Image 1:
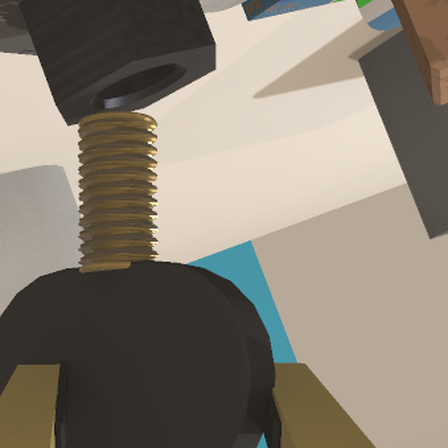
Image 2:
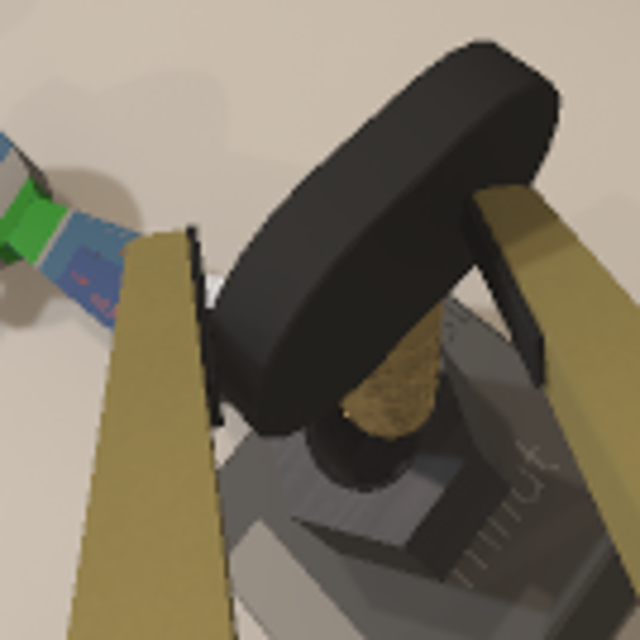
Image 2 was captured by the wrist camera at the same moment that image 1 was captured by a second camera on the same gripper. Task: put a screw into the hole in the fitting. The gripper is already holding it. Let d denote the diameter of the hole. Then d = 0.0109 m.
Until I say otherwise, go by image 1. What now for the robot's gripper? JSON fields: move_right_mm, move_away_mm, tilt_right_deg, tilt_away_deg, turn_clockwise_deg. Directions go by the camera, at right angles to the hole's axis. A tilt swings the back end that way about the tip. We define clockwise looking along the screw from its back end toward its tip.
{"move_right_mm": 3.9, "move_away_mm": -1.2, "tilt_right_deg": 19, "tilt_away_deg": 3, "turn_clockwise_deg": 0}
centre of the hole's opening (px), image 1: (138, 86)
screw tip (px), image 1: (117, 120)
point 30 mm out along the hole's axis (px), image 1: (225, 317)
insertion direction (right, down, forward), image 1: [-0.34, -0.93, 0.12]
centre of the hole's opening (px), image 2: (362, 423)
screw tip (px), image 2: (384, 388)
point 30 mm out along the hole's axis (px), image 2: (249, 308)
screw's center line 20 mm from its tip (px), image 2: (388, 297)
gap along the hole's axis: 3 mm
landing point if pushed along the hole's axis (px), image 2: (393, 397)
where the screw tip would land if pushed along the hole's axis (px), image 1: (109, 100)

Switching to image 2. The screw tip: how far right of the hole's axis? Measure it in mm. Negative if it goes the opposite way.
4

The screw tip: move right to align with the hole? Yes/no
no

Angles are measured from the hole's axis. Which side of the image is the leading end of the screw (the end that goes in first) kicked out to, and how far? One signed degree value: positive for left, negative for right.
20°

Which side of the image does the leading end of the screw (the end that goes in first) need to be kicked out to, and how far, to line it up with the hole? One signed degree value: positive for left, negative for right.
-20°
